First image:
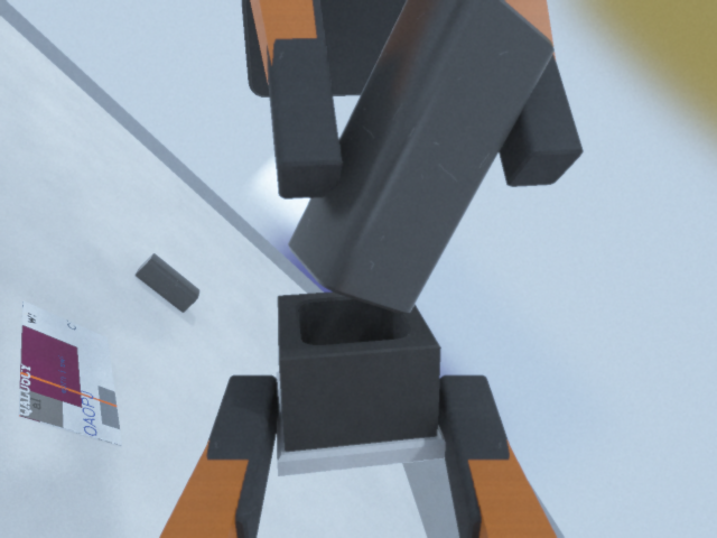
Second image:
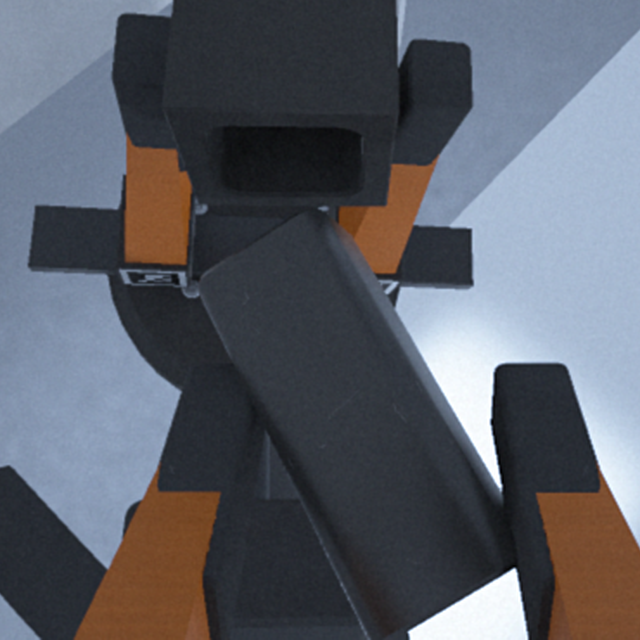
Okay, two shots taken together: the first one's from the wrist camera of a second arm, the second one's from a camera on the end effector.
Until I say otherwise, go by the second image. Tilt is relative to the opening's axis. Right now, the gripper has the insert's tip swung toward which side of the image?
Left

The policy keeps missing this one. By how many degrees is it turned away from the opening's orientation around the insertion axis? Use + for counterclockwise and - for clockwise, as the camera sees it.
18.7°

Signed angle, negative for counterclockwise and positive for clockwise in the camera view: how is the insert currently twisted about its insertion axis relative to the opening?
-18.7°

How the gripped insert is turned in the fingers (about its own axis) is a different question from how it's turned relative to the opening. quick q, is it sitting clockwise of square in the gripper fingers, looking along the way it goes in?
no

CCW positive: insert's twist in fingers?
+16.7°

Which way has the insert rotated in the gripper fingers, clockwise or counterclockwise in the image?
Counterclockwise

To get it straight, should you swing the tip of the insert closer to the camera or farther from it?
closer

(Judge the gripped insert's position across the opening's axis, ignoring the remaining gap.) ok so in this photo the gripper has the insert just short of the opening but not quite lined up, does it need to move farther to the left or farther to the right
farther to the right

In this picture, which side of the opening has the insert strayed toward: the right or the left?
It has strayed toward the left.

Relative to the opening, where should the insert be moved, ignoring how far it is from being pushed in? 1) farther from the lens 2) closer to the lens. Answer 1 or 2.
2

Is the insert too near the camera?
No

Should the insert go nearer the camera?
Yes
